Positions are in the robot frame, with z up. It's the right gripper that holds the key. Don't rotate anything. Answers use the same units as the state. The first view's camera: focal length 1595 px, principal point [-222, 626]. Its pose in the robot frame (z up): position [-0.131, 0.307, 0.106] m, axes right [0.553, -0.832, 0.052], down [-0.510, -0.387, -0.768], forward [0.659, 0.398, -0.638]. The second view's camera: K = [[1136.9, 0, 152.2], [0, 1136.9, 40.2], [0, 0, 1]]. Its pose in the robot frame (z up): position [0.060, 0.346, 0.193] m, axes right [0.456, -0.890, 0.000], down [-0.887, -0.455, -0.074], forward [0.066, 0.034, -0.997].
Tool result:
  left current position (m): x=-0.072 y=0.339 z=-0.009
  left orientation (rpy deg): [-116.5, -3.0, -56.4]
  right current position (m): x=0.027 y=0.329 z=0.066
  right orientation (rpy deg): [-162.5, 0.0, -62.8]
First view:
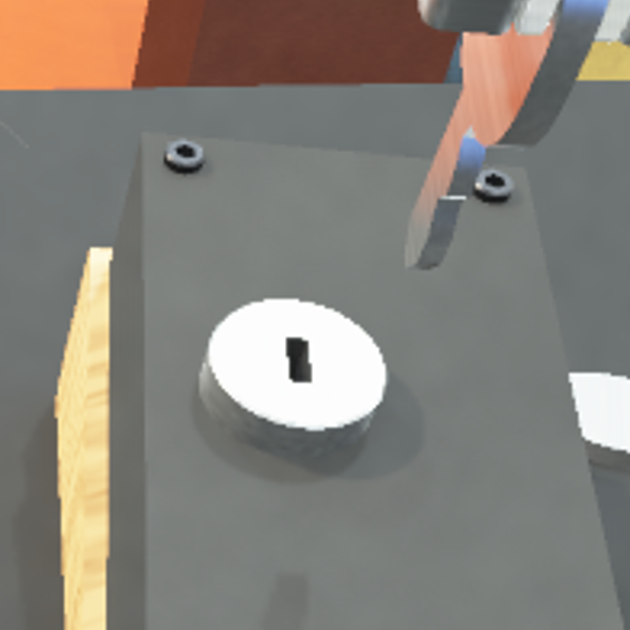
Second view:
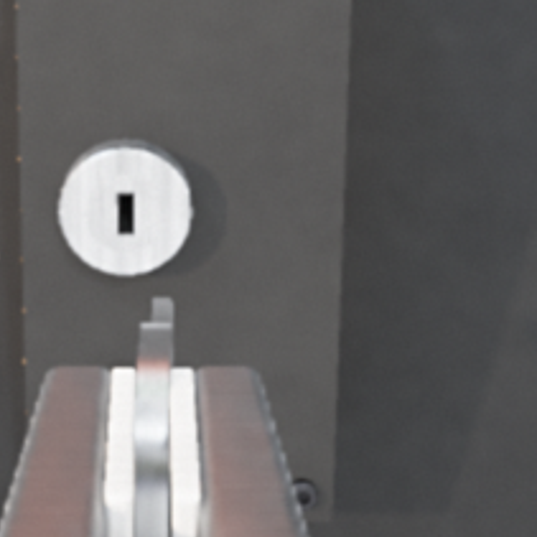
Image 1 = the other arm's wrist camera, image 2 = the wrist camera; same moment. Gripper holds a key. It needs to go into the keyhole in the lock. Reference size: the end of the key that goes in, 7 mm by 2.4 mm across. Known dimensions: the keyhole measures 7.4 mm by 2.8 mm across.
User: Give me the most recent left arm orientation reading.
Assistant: [-116.5, -3.0, -56.4]
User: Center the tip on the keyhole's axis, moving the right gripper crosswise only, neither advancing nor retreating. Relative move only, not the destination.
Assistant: x=0.003 y=0.008 z=0.002
